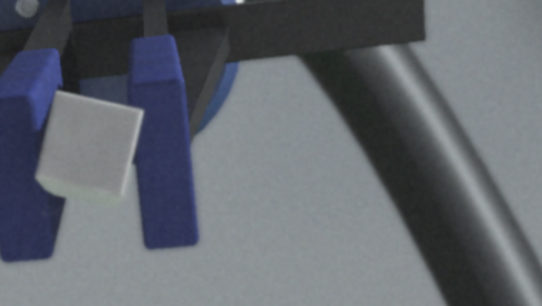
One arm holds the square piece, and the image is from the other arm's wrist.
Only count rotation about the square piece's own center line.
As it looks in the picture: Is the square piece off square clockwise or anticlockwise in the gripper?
clockwise
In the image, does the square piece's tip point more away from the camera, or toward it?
toward
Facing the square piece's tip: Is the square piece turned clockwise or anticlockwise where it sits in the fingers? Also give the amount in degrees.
clockwise, 19 deg
